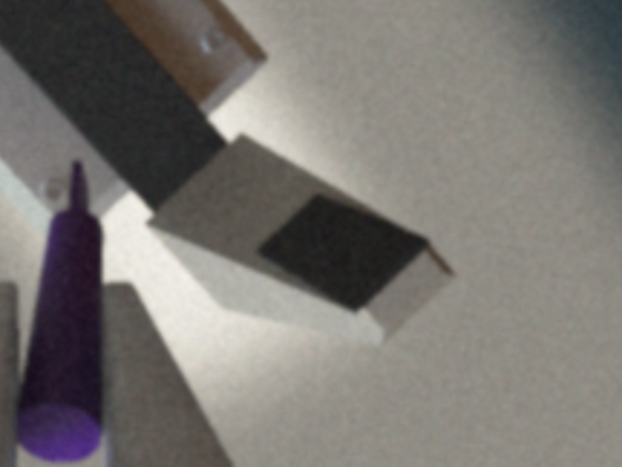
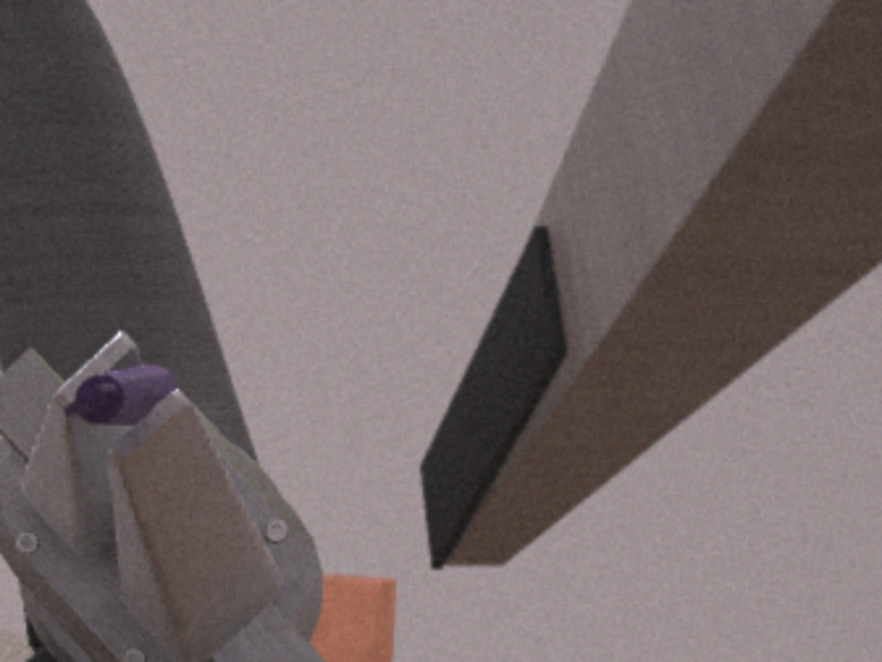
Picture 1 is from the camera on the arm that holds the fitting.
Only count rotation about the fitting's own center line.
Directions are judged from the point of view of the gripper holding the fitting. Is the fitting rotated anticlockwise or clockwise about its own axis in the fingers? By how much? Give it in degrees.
11° anticlockwise
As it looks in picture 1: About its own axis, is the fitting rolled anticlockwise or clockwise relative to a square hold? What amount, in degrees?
11° anticlockwise
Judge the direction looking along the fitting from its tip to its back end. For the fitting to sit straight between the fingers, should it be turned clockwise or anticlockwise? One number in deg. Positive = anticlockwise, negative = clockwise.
11
